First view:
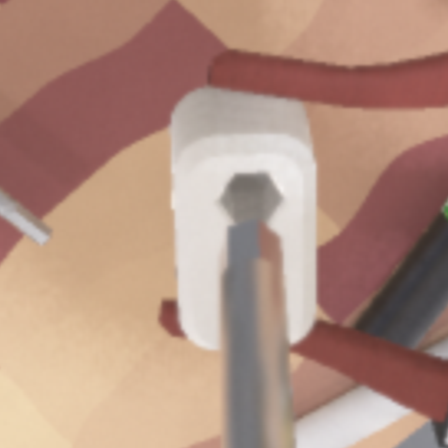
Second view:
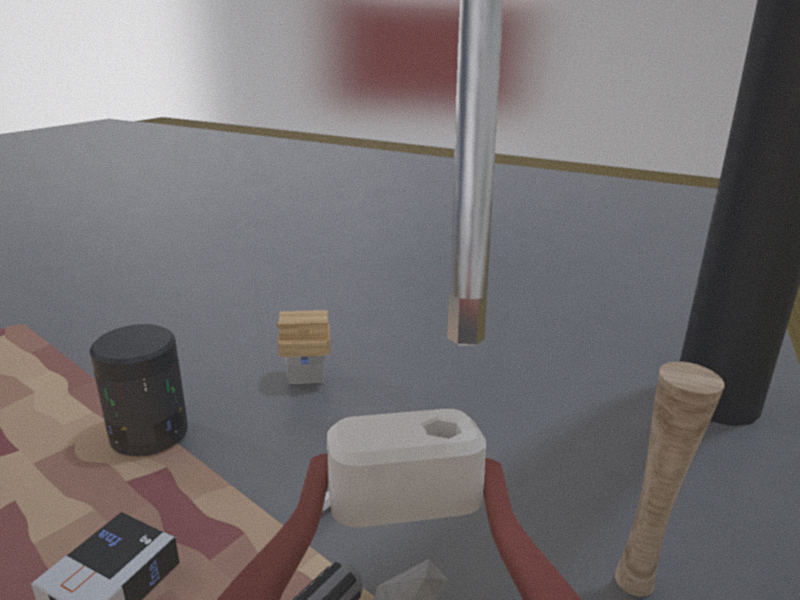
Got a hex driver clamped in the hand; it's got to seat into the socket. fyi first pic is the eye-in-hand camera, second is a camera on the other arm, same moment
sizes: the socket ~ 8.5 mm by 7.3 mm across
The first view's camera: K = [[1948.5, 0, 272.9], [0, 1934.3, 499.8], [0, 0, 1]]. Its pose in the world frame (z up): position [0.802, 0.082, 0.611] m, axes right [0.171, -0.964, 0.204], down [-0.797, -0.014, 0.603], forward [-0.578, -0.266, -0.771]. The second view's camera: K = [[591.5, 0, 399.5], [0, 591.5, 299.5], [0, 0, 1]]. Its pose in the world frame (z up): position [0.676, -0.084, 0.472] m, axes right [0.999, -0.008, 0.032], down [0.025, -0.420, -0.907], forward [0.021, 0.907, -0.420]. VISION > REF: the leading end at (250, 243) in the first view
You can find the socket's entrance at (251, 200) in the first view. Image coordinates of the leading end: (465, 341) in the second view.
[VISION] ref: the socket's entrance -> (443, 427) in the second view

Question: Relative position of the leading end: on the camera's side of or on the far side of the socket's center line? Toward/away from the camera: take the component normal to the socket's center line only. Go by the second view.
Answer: far side
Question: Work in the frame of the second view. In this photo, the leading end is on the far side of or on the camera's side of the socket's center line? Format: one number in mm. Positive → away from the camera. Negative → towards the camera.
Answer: +2.5
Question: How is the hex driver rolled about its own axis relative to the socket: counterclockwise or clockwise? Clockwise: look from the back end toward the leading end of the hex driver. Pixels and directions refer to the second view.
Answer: counterclockwise
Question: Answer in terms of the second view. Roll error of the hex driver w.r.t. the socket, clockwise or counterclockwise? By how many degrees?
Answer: counterclockwise, 16 degrees
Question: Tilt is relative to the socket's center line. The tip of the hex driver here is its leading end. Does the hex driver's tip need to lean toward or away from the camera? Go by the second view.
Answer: It needs to lean away from the camera.
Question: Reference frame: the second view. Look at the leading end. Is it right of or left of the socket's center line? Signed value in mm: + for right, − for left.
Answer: +4.1
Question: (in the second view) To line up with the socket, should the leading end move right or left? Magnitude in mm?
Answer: left, 4.1 mm
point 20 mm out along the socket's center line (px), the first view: (261, 281)
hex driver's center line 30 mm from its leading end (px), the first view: (255, 382)
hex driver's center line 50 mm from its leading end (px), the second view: (477, 84)
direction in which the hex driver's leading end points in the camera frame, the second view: [-0.02, 0.97, 0.25]
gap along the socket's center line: 18.8 mm
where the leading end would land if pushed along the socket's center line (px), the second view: (462, 422)
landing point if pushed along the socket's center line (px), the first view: (241, 168)
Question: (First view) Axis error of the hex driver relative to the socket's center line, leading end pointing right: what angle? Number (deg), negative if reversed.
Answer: +2
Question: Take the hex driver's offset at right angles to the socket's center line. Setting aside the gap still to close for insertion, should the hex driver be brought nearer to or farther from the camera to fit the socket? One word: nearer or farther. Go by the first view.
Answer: farther
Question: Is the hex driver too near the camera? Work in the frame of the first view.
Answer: Yes
